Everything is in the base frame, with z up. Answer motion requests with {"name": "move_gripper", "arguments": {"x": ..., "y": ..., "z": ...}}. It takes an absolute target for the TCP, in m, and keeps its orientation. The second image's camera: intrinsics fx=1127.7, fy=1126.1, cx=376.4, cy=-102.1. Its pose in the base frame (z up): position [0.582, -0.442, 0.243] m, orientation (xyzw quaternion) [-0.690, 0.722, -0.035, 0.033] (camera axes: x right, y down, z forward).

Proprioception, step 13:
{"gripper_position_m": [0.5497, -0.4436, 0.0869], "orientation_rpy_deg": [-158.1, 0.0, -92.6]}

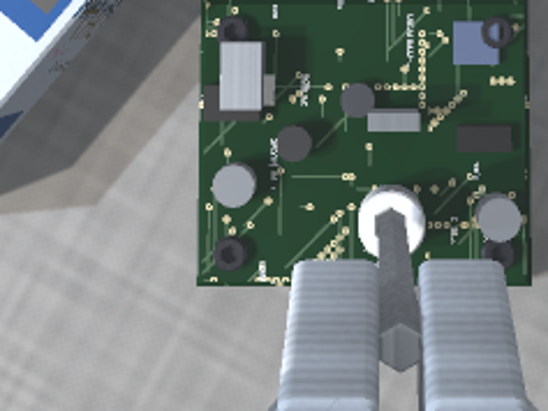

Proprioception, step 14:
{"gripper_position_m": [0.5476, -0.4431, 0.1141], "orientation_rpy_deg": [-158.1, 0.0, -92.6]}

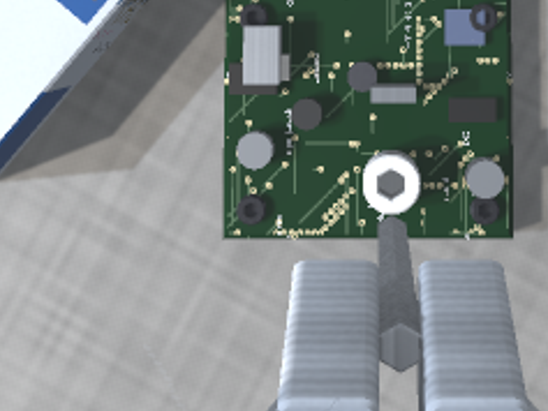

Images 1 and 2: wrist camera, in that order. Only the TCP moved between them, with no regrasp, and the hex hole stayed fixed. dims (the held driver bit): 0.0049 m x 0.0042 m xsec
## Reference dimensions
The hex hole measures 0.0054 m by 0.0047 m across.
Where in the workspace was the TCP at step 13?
[0.5497, -0.4436, 0.0869]
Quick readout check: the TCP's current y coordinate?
-0.4431
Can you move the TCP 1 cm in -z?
{"name": "move_gripper", "arguments": {"x": 0.5476, "y": -0.4431, "z": 0.1041}}
